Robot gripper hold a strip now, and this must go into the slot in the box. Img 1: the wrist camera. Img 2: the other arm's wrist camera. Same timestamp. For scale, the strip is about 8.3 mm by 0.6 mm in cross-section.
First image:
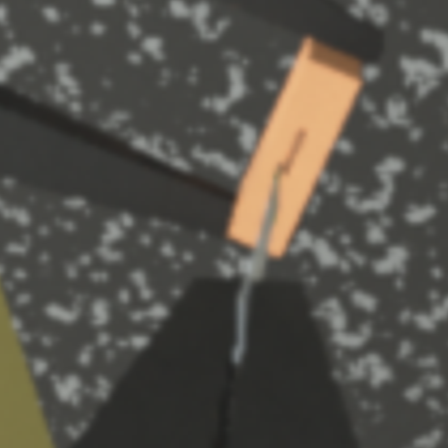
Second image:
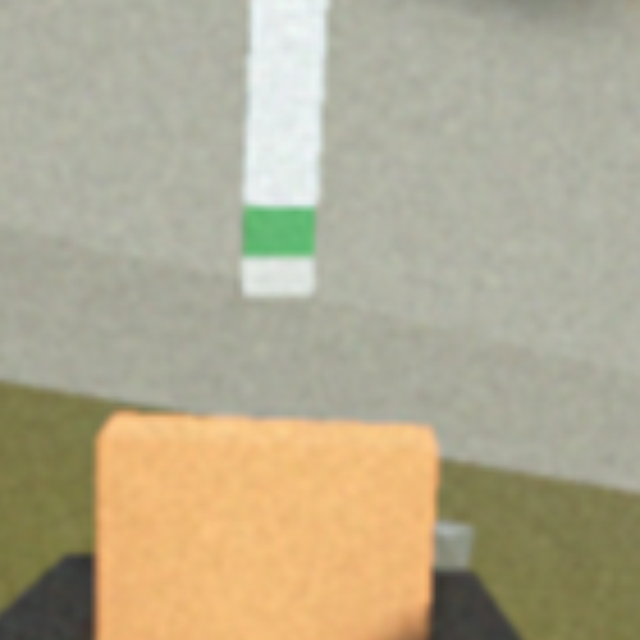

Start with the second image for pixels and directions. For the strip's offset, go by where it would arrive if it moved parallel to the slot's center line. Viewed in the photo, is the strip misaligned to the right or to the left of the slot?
Right
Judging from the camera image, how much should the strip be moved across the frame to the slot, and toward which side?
1.9 mm toward the left
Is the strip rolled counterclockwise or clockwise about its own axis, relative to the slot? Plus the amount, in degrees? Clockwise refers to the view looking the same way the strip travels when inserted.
counterclockwise, 21 deg
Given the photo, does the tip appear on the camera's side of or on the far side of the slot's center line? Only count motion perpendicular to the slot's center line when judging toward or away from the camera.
camera's side
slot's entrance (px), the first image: (295, 151)
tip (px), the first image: (278, 184)
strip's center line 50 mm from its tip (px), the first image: (247, 301)
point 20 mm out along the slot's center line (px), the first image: (290, 184)
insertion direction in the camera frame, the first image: [0.03, -0.24, 0.97]
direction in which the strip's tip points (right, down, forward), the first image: [0.05, -0.24, 0.97]
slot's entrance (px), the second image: (256, 431)
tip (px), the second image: (276, 293)
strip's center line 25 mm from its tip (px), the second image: (286, 66)
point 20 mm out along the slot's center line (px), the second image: (260, 261)
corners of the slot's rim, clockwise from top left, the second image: (216, 428), (296, 431), (295, 435), (215, 431)
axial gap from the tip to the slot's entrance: 16.6 mm
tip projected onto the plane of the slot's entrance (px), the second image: (272, 435)
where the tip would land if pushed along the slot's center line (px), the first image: (283, 157)
